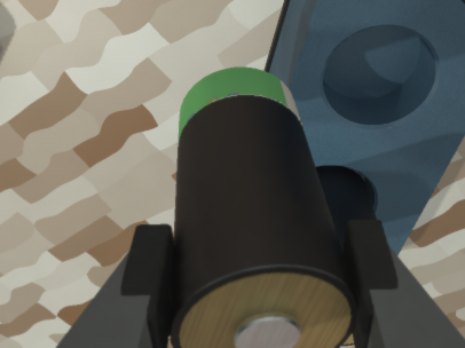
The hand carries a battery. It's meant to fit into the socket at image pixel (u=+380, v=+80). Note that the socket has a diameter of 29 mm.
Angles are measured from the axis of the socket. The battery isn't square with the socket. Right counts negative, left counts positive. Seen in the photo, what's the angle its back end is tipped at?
-5°
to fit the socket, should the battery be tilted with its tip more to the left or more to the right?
right
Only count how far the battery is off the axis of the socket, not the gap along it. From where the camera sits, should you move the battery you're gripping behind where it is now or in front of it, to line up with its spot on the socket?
Behind
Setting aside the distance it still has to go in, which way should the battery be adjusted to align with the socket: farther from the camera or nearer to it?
Farther
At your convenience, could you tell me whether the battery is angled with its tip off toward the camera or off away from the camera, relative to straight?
Toward
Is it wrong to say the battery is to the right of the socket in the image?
Yes
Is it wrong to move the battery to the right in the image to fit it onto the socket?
No
